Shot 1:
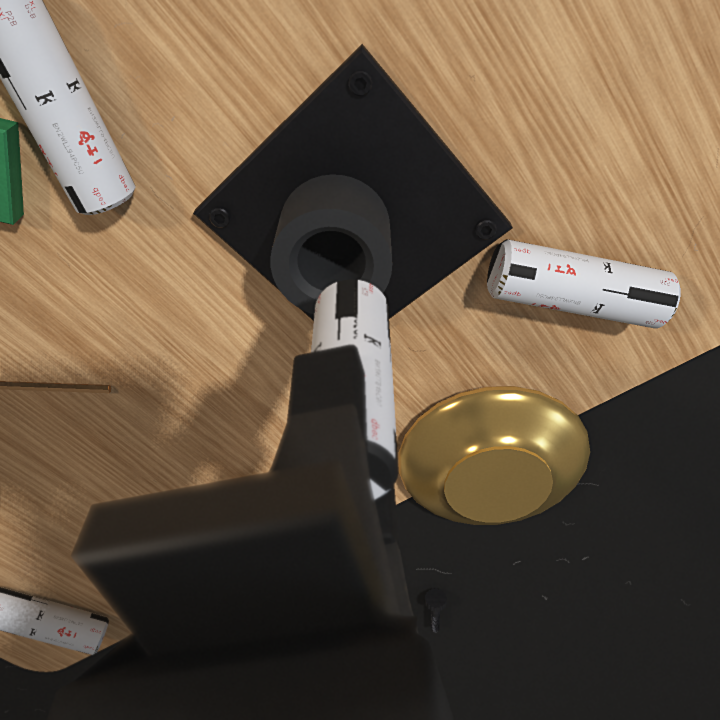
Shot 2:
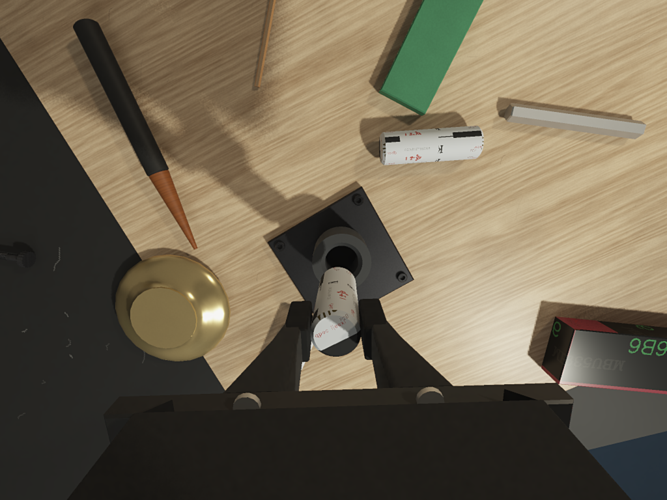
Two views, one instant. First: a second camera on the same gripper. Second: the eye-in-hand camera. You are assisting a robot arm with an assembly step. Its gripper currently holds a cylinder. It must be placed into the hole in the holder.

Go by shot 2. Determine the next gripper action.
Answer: Tilt the cylinder's back end 2° to the right, pivoting on its leading end. Move the cylinder 3 mm to the right and 5 mm nearer to the camera. Then slide it straight in.
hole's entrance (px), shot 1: (331, 266)
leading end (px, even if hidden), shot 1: (351, 307)
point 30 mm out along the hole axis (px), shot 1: (324, 333)
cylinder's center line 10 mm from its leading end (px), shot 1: (351, 333)
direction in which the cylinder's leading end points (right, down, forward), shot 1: [0.01, -0.62, 0.78]
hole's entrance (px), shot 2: (341, 262)
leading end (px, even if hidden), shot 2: (337, 283)
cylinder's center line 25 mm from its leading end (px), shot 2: (336, 304)
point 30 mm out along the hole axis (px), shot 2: (343, 281)
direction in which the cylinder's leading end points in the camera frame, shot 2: [0.03, -0.23, 0.97]
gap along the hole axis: 18 mm
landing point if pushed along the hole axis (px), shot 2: (337, 272)
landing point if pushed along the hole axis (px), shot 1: (353, 270)
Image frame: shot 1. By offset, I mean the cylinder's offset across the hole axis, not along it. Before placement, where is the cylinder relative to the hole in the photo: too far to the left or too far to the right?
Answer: It's too far to the right.
